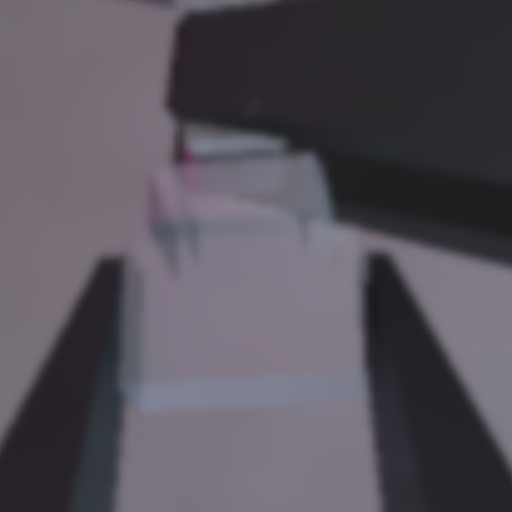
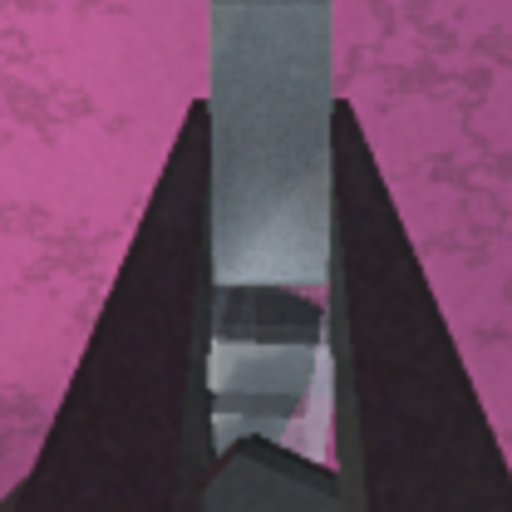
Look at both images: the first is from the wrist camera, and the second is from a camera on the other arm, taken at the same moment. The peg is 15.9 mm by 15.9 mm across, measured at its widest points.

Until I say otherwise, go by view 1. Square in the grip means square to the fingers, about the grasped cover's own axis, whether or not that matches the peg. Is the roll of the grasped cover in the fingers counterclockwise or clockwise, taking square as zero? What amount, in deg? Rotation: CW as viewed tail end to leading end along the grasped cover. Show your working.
Across its leading end, its midline runs from x=164, y=203 to x=325, y=190
Square in the fingers, that would run from x=162, y=198 to x=326, y=196
So it's rolled about 9° counterclockwise
Final answer: 9° counterclockwise

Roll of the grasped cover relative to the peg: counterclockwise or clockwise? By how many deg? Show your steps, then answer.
Across its leading end, its midline runs from x=164, y=203 to x=325, y=190
Matched to the peg, that would run from x=162, y=198 to x=326, y=196
So it's rolled about 9° counterclockwise
Final answer: 9° counterclockwise

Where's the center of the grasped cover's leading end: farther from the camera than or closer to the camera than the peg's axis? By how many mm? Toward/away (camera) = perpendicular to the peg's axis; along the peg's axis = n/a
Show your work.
View 1: leading end at x=244, y=197, peg at x=239, y=173
View 2: leading end at x=273, y=287, peg at x=270, y=261
Let g be the gap along the axis, d the offset away from view 1's camera, and s the offset to the right in view 1
s ≈ 0.5 mm
In view 1 it looks 3.7 mm out along the axis: 0.86 g + 0.51 d = 3.7
In view 2 it looks 0.4 mm across the axis (right is positive): 1.0 d - 0.04 s = 0.4
Solving: g = 4.1 mm, d = 0.4 mm
Final answer: 0.4 mm farther

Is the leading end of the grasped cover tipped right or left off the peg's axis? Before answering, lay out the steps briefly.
Leading end at x=244, y=197
30 mm back along its center line: x=246, y=390
If it were straight, that would be at x=261, y=386
The difference has a component of 15.3 px left
At about 7.22 px/mm, that's 15.3 / 7.22 = 2.1 mm
Its tail end leans asin(2.1 / 30) = 4° that way, so its leading end points right
Final answer: Right
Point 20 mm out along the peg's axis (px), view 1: x=250, y=292
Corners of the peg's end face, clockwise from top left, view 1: x=194, y=154, x=282, y=147, x=281, y=191, x=198, y=197
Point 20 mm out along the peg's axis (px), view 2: x=270, y=378
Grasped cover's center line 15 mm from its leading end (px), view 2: x=278, y=369
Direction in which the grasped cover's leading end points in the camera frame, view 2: [-0.05, -0.92, -0.38]
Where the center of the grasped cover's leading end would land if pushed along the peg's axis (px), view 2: x=273, y=262
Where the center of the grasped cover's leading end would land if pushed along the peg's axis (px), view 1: x=242, y=174

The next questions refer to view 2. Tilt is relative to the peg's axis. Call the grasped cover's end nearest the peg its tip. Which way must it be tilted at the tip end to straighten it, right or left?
right

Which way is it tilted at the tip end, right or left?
left
